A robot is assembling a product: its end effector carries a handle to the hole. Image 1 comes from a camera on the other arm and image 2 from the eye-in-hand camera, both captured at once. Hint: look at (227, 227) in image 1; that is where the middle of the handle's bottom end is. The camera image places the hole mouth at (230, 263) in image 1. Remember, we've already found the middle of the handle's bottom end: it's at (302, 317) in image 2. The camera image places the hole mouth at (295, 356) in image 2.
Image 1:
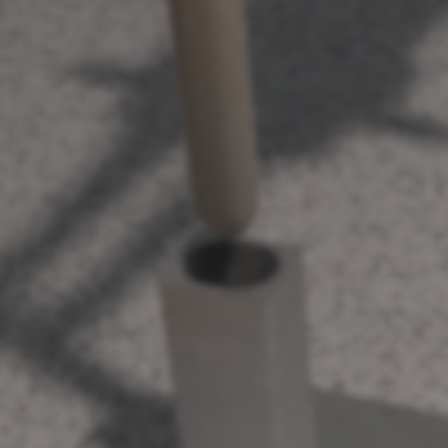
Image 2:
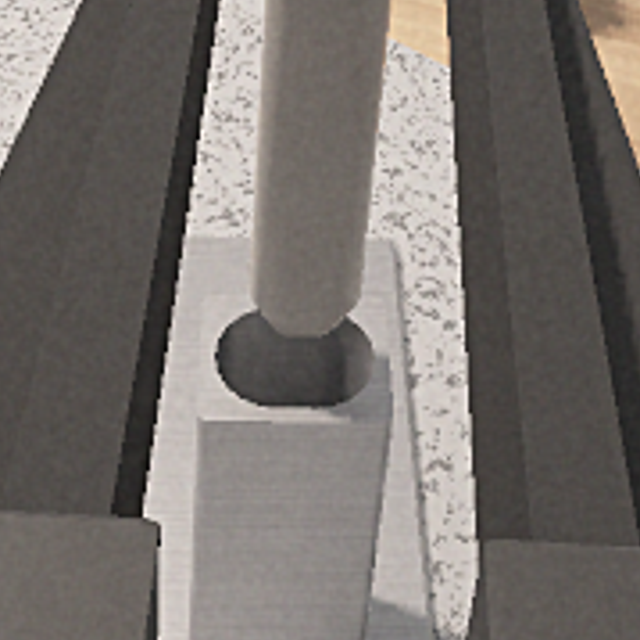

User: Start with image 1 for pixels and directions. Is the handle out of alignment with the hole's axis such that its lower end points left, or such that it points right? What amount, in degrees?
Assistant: Right, 0.1 degrees
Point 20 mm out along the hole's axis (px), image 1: (220, 155)
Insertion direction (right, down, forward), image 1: [0.03, 0.83, 0.56]
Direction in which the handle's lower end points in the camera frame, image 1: [0.03, 0.83, 0.56]
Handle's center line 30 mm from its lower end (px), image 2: (322, 72)
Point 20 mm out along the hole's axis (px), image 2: (307, 205)
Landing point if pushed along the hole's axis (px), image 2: (298, 363)
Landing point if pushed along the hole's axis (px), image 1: (231, 260)
